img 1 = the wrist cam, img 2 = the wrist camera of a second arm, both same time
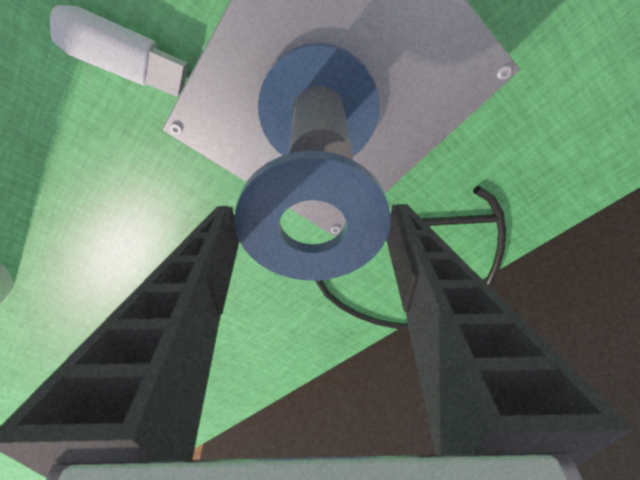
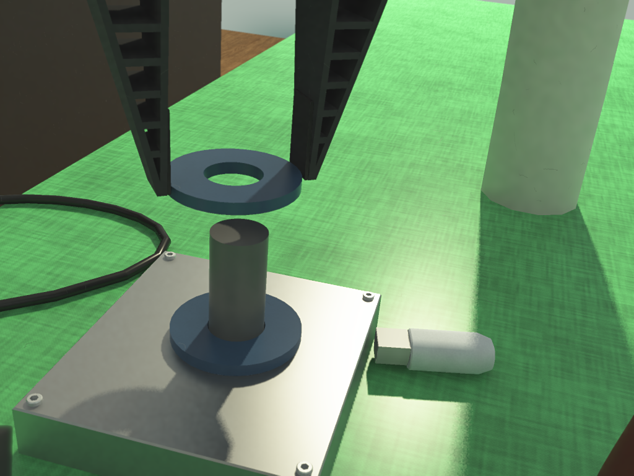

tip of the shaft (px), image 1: [320, 160]
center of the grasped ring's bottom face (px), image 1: [312, 219]
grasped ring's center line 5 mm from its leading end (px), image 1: [312, 227]
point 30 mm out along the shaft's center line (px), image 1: [323, 209]
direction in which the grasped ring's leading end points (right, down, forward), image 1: [-0.02, -0.66, 0.75]
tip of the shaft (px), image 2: [239, 231]
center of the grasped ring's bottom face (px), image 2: [233, 185]
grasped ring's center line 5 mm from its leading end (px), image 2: [233, 174]
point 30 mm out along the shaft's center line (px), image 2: [241, 160]
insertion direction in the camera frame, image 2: [-0.08, 0.88, 0.46]
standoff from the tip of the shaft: 12 mm
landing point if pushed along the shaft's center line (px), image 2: [232, 211]
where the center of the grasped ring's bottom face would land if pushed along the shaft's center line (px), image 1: [312, 200]
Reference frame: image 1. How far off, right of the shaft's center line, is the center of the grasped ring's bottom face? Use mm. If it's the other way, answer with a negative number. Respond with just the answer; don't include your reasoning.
-3
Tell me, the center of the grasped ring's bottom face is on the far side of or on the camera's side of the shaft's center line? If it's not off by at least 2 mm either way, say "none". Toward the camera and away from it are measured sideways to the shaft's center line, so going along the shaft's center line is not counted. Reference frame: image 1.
far side
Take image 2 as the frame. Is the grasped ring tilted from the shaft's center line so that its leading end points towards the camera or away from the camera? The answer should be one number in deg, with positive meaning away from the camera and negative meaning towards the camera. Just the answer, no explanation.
0
